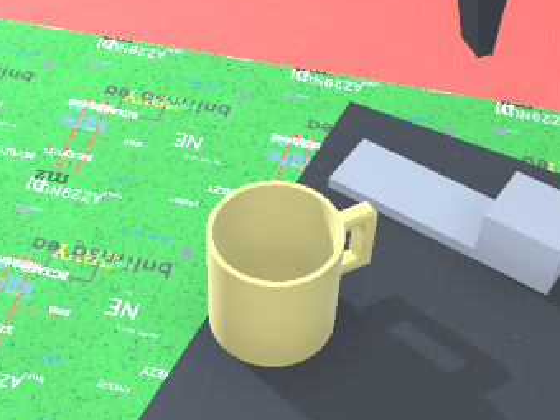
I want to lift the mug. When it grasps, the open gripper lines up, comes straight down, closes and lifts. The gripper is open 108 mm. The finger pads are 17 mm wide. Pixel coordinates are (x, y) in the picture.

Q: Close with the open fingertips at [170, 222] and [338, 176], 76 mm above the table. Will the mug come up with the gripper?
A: No.
